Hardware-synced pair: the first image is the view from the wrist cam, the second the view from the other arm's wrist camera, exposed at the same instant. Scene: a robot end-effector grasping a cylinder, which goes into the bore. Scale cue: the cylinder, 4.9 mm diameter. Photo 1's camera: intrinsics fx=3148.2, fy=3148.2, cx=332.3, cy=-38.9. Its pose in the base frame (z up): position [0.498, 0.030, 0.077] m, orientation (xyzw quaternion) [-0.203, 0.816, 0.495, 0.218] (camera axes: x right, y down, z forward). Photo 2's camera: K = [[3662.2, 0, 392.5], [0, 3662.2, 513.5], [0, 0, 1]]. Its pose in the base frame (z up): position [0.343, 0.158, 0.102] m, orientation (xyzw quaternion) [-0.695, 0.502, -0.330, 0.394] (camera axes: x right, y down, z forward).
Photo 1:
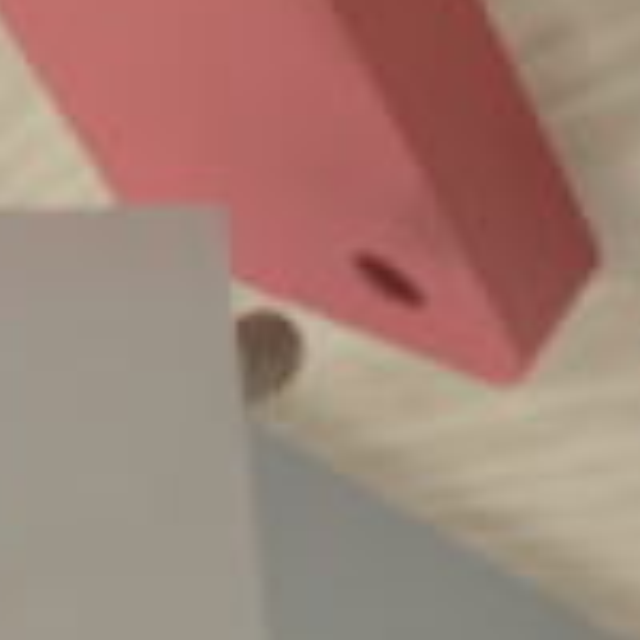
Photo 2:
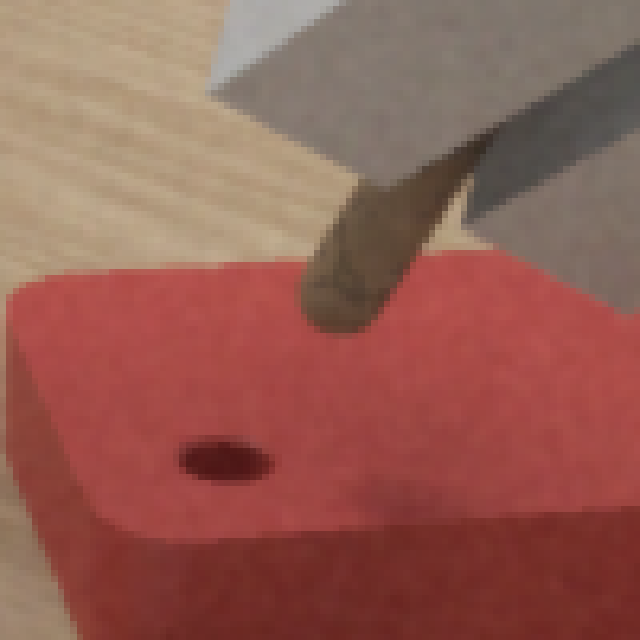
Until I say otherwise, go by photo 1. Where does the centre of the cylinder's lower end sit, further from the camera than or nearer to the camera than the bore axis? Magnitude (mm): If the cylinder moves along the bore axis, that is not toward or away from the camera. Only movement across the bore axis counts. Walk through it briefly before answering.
Photo 1: tip at (290, 335), bore at (387, 282)
Photo 2: tip at (318, 328), bore at (227, 458)
Let g be the gap along the axis, d the offset away from photo 1's camera, and s the offset to the right in photo 1
s ≈ -2.8 mm
In photo 1 it looks 5.8 mm out along the axis: 0.94 g + 0.35 d = 5.8
In photo 2 it looks 4.6 mm across the axis (right is positive): -0.92 d - 0.39 s = 4.6
Solving: g = 7.6 mm, d = -3.8 mm
Answer: 3.8 mm nearer

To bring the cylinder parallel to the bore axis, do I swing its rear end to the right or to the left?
Right

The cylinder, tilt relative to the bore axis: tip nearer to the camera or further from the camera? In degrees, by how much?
24° further

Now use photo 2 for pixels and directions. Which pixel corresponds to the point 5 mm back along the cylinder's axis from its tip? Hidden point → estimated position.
(367, 252)

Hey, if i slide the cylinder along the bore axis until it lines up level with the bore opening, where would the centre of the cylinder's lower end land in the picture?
(311, 453)

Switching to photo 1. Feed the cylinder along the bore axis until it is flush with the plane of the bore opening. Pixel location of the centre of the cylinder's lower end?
(362, 237)
